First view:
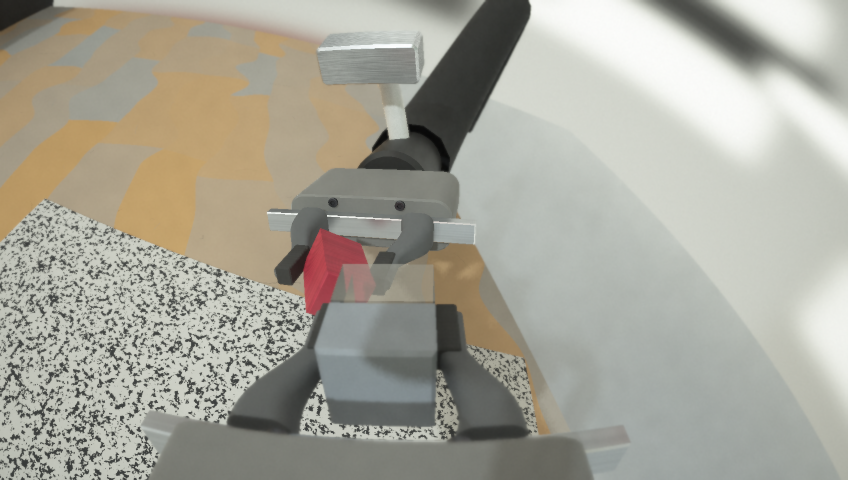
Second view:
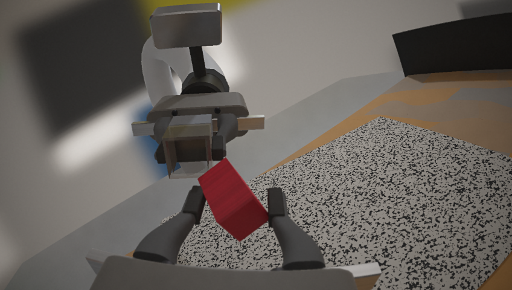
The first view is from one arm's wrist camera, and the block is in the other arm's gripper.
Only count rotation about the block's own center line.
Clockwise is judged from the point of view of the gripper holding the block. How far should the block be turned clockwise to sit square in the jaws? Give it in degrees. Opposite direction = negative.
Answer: 30

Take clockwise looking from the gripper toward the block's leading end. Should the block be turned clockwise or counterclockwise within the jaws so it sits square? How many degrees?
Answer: 30° clockwise

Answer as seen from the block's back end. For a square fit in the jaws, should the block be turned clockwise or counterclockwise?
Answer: clockwise

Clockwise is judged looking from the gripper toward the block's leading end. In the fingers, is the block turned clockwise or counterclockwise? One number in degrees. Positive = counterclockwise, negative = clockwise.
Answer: 30
